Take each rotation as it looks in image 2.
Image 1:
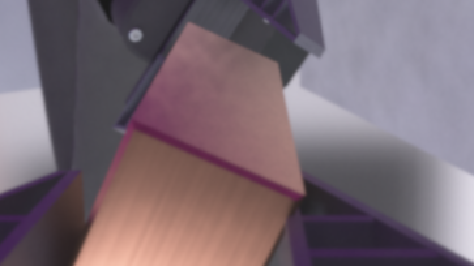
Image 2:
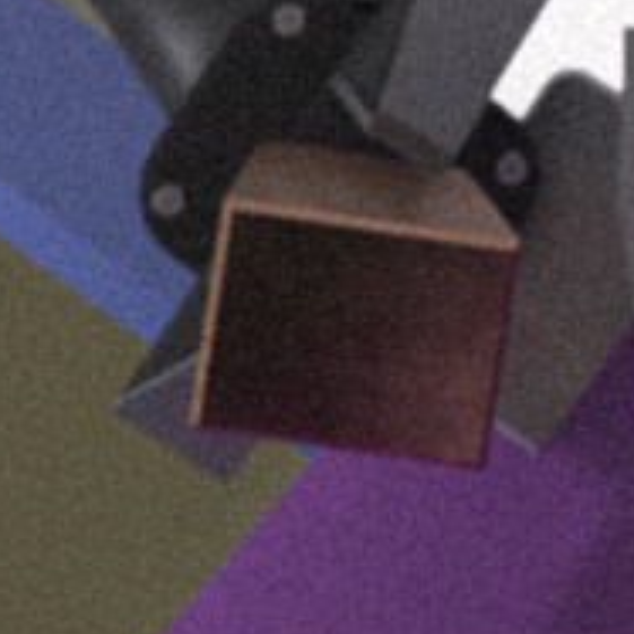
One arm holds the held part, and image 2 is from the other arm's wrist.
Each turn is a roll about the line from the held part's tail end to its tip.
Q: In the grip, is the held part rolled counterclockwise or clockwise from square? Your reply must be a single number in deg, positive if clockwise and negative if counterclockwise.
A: -24.8
